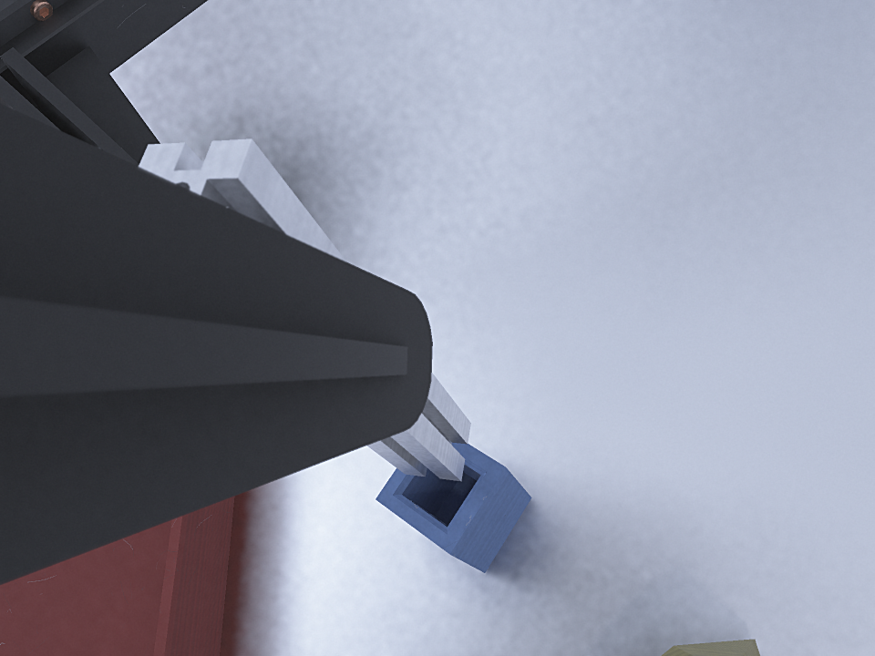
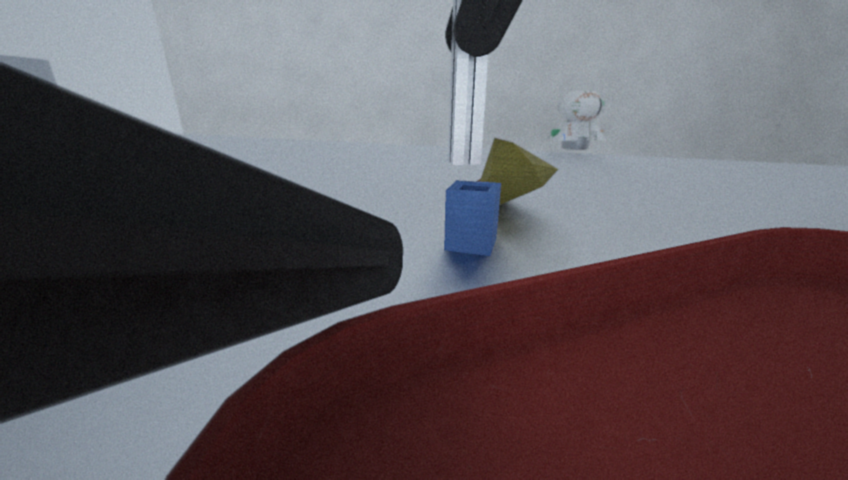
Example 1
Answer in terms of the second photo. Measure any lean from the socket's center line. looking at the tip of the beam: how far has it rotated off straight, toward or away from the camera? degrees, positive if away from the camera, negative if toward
-3°
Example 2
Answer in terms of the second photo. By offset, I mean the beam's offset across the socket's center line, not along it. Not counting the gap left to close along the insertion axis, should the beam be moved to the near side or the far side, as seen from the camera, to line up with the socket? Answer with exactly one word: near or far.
near
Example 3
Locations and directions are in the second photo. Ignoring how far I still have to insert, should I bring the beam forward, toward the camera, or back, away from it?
I should bring it forward.
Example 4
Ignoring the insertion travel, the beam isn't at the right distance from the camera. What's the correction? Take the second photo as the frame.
Bring it closer to the camera.
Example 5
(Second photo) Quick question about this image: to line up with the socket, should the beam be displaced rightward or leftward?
It should be displaced rightward.
